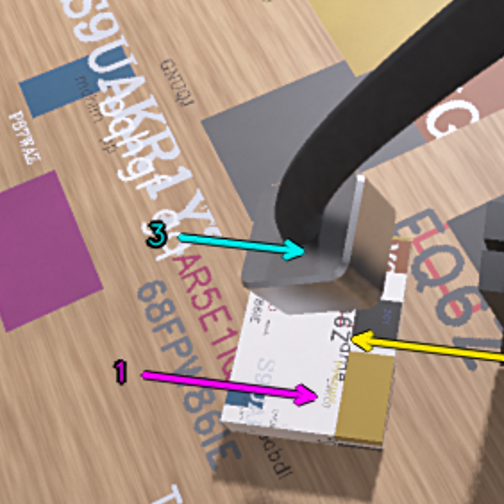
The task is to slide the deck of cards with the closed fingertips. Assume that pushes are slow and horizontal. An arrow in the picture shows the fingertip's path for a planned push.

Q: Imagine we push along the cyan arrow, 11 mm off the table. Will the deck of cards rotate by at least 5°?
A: Yes.
